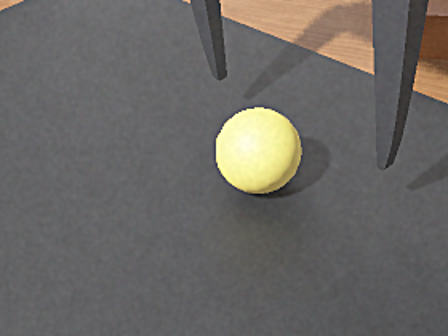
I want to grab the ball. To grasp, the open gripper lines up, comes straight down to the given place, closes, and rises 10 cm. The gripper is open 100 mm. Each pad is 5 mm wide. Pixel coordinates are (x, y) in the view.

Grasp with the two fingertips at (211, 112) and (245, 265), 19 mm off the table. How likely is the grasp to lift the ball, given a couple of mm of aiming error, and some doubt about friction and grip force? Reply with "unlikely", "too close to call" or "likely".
unlikely
